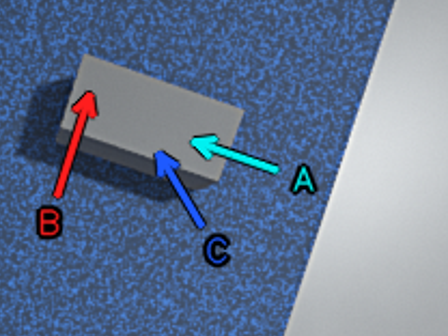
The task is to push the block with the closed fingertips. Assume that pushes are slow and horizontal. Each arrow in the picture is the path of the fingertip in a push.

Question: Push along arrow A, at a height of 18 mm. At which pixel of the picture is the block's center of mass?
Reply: (144, 126)

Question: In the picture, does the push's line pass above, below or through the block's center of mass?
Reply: Through it

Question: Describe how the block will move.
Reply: It slides along with almost no turn.
